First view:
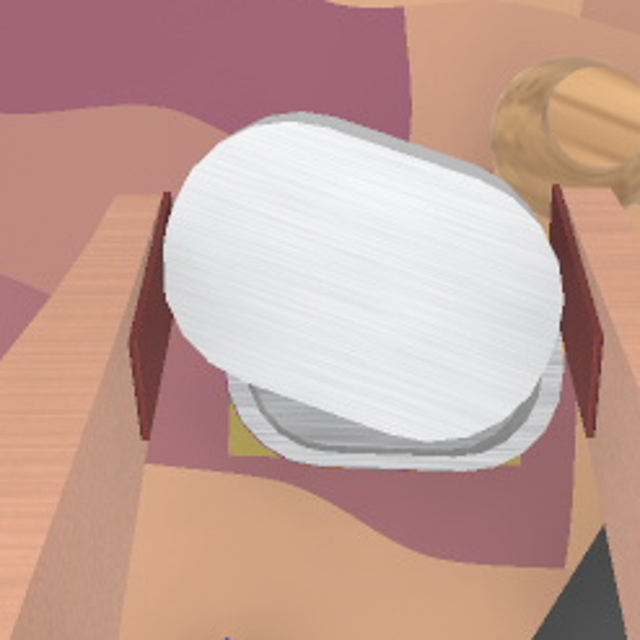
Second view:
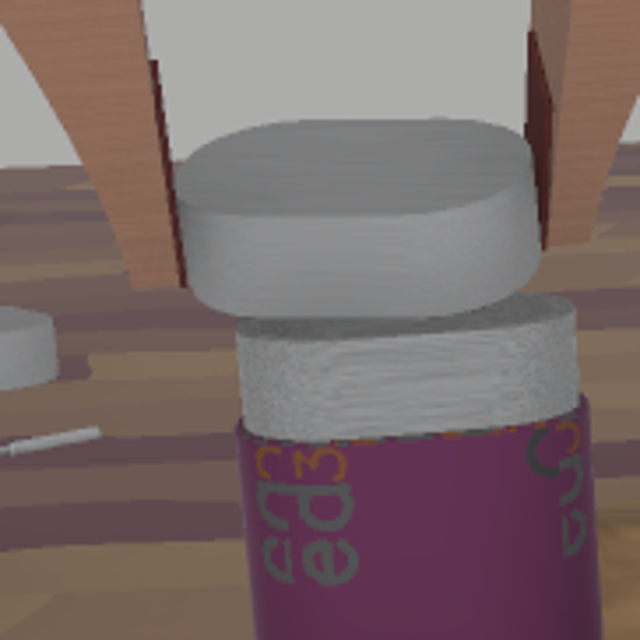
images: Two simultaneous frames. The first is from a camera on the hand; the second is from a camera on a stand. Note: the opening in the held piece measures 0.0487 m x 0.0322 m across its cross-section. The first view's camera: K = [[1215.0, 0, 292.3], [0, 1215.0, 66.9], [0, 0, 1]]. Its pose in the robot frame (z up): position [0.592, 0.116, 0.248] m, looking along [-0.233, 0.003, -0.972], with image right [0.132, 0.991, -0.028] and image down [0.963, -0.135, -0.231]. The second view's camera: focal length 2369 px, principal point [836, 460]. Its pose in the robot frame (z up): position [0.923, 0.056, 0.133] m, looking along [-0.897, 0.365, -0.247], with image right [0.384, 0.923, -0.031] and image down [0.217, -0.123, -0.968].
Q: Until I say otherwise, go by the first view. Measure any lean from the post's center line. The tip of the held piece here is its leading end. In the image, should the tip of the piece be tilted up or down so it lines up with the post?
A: down
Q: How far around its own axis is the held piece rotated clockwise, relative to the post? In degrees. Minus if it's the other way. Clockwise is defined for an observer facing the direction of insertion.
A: 17.6
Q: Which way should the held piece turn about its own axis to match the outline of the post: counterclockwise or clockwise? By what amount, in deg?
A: counterclockwise, 17.6°
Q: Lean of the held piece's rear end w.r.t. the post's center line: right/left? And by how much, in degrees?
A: left, 4.4°
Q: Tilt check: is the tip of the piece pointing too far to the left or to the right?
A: right
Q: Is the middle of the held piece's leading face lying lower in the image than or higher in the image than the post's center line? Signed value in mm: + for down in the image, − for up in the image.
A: -13.2
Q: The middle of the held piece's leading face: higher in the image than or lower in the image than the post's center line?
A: higher
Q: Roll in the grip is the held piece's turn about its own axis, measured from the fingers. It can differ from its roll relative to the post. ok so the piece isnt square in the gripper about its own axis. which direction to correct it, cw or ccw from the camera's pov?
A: ccw
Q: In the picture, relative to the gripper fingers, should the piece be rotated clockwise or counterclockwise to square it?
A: It should be rotated counterclockwise.
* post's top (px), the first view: [393, 353]
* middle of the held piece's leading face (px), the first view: [364, 256]
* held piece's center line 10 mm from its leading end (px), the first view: [361, 271]
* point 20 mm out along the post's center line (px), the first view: [401, 353]
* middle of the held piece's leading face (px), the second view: [368, 266]
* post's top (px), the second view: [406, 315]
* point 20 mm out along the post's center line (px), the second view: [395, 175]
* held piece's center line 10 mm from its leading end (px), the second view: [358, 204]
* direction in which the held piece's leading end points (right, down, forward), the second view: [0.03, 0.86, 0.51]
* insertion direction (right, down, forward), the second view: [0.03, 0.97, 0.25]
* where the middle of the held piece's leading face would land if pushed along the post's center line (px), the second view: [371, 302]
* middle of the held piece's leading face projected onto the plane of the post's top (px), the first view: [363, 259]
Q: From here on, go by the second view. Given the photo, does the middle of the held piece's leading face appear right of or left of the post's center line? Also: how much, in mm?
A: left, 4.9 mm
